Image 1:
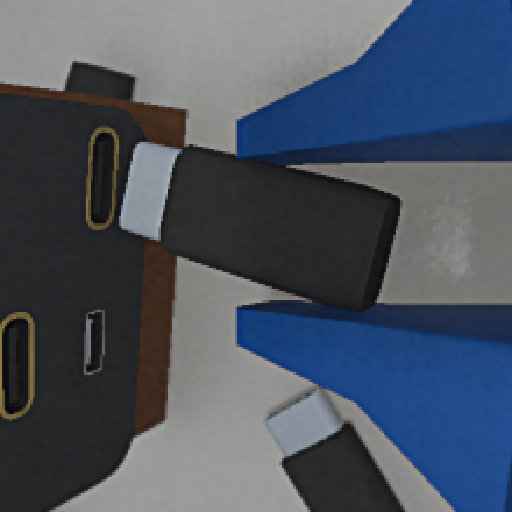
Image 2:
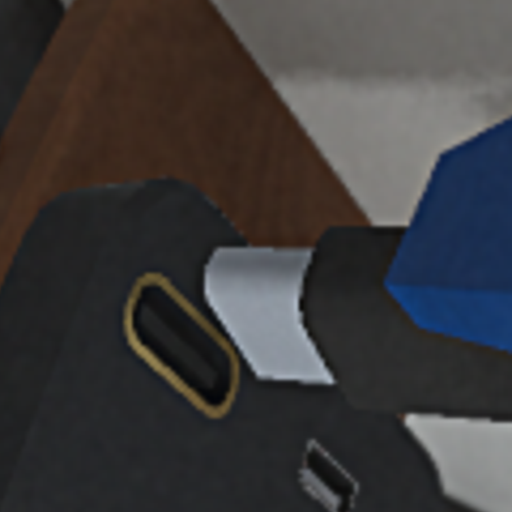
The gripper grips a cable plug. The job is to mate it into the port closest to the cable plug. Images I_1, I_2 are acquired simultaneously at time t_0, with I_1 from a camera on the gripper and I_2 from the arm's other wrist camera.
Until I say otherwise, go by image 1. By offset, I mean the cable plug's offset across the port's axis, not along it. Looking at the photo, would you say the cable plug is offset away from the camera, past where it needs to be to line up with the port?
Yes
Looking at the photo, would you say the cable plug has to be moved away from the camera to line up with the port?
No
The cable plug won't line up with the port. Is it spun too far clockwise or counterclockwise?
It's spun 4° too far clockwise.
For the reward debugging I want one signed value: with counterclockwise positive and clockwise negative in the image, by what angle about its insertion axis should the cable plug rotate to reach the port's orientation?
4°
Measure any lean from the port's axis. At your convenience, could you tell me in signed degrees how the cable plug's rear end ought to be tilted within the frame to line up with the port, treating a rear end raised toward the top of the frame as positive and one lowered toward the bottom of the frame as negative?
+7°
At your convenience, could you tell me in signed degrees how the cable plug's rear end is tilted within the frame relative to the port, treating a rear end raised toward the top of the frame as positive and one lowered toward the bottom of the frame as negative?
-7°
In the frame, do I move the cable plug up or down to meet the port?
up
